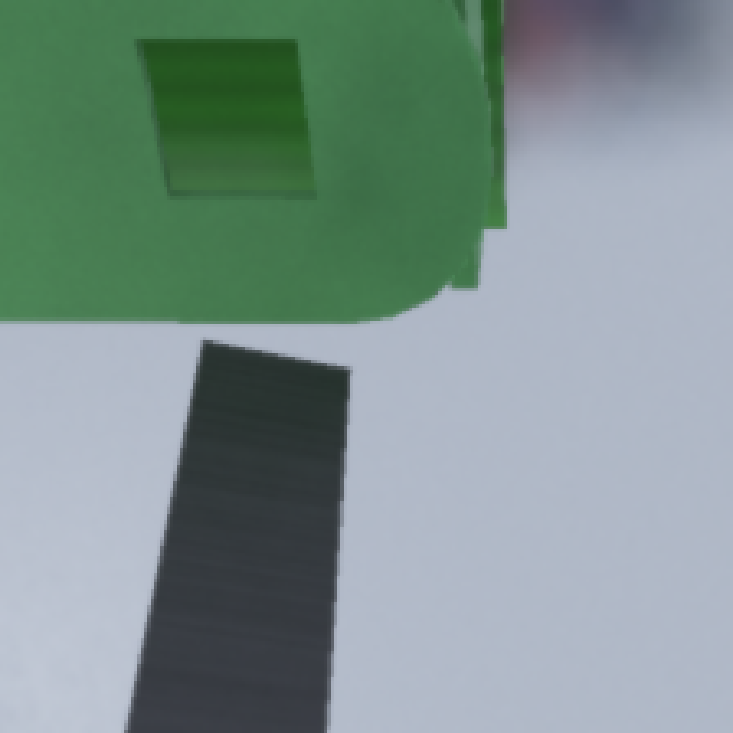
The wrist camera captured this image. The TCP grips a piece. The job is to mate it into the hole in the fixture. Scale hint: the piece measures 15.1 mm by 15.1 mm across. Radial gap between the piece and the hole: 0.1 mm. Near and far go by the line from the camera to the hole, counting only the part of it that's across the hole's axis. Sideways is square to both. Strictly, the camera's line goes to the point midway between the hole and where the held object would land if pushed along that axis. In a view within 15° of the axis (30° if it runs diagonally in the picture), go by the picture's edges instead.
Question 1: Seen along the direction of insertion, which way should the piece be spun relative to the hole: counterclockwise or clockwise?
It should be spun counterclockwise.

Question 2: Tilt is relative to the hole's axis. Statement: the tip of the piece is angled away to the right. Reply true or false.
false

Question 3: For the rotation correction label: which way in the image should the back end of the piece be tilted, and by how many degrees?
Left, 4°

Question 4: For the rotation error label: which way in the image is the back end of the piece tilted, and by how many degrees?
Right, 4°

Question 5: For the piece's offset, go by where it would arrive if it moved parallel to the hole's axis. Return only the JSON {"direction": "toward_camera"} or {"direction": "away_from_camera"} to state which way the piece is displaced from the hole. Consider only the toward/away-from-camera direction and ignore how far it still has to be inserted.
{"direction": "away_from_camera"}

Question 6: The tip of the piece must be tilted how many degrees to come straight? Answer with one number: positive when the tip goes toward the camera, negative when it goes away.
+2°

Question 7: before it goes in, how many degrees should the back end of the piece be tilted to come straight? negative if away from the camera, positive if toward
-2°

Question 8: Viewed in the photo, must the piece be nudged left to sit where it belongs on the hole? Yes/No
Yes

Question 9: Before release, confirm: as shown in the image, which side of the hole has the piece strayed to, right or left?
Right

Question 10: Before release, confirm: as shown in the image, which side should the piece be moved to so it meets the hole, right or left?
Left
